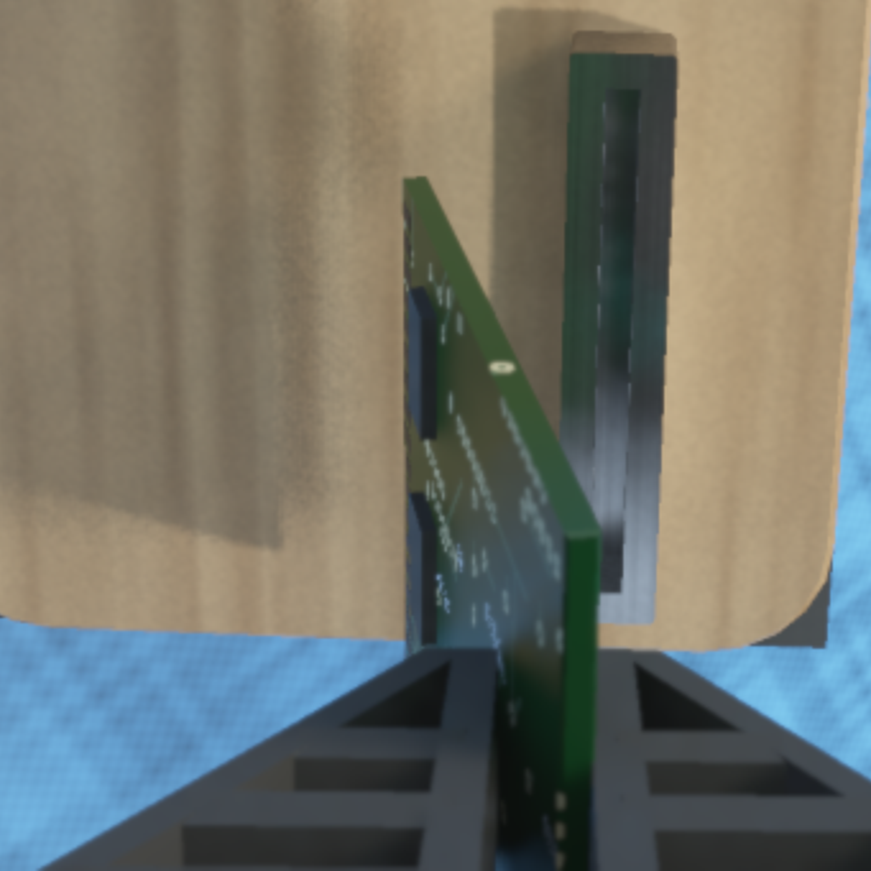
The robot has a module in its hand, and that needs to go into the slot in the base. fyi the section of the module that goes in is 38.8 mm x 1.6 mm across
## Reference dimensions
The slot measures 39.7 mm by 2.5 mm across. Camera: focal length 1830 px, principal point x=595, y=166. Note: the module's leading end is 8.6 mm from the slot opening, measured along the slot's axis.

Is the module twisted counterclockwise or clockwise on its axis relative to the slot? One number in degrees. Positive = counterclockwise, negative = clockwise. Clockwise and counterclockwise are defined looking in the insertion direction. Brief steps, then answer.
Across its leading end, its midline runs from x=403, y=443 to x=426, y=441
Matched to the slot, that would run from x=403, y=443 to x=426, y=441
So it's rolled about 0°
Final answer: 0

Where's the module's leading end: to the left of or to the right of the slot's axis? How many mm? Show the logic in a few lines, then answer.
Leading end at x=415, y=442, slot at x=613, y=351
Gap along the axis ≈ 8.6 mm
Pushed straight in, it lands at x=428, y=393
Its miss has a component of 176.7 px left
Scale that way ≈ 13.59 px/mm
Offset = 176.7 / 13.59 = 13.0 mm
Final answer: 13.0 mm left

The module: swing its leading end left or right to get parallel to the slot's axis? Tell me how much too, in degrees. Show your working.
Leading end at x=415, y=442
30 mm back along its center line: x=492, y=679
If it were straight, that would be at x=350, y=681
The difference has a component of 139.8 px right
At about 18.55 px/mm, that's 139.8 / 18.55 = 7.5 mm
Its back end leans asin(7.5 / 30) = 14° that way, so its leading end points left
Final answer: 14° right

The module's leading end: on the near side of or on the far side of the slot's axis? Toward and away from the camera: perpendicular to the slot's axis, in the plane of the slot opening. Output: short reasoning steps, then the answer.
Leading end at x=415, y=442, slot at x=613, y=351
Gap along the axis ≈ 8.6 mm
Pushed straight in, it lands at x=428, y=393
Its miss has a component of 68.6 px to the far side
Scale that way ≈ 12.58 px/mm
Offset = 68.6 / 12.58 = 5.5 mm
Final answer: Far side
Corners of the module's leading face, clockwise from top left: x=402, y=177, x=426, y=176, x=427, y=684, x=405, y=687
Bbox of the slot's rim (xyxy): [589, 88, 640, 594]
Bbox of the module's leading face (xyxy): [402, 176, 427, 687]
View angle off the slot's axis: 22°
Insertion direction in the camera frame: [0.02, -0.28, 0.96]
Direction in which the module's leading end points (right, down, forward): [-0.23, -0.29, 0.93]
